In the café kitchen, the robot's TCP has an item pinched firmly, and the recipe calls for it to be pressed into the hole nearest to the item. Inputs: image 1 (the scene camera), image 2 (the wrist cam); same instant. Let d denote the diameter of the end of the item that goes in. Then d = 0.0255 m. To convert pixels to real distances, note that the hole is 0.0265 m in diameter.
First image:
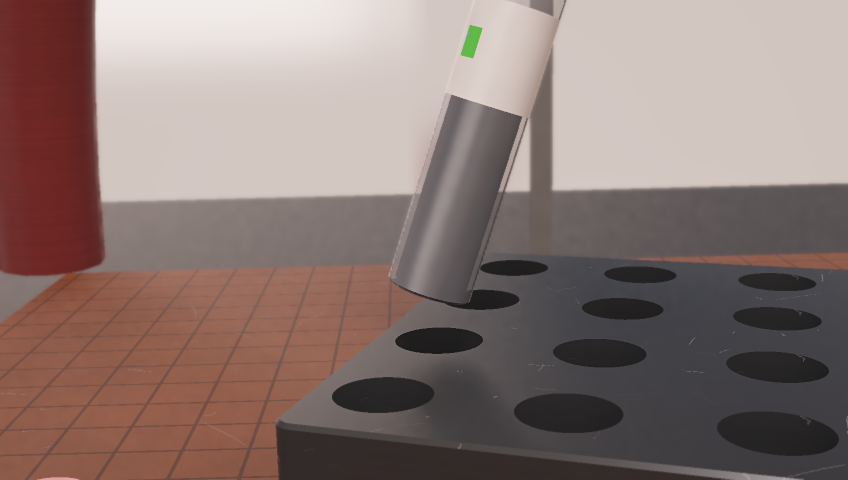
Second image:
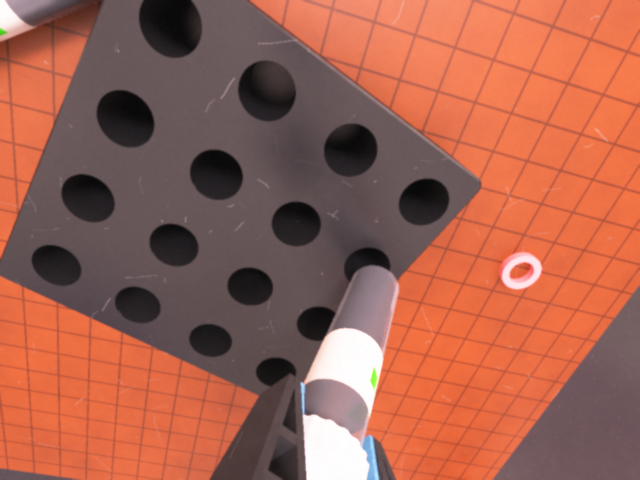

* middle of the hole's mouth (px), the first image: [439, 340]
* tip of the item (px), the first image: [428, 291]
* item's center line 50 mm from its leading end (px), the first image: [478, 130]
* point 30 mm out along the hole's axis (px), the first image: [437, 242]
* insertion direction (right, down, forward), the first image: [0.02, 0.98, 0.21]
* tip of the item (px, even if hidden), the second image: [374, 285]
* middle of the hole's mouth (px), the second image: [367, 268]
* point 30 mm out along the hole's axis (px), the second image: [375, 298]
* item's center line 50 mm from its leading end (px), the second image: [355, 343]
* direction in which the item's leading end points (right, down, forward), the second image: [0.30, -0.40, 0.87]
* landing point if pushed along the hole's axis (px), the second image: [370, 271]
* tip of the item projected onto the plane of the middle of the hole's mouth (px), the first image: [429, 338]

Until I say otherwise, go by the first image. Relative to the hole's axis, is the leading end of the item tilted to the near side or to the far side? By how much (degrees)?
near side, 3°

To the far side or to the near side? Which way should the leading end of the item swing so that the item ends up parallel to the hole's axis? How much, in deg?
far side, 3°

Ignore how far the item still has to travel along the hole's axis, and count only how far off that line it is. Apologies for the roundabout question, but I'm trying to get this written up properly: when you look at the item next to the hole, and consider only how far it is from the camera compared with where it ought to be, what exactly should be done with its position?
Move it closer to the camera

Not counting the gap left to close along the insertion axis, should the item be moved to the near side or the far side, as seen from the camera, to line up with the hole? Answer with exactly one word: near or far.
near

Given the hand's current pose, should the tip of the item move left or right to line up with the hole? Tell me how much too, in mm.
right, 2.9 mm

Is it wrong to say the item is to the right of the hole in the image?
Yes

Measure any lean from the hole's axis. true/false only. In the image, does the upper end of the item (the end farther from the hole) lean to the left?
false

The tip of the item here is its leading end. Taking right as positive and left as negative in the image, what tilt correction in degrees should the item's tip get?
18°
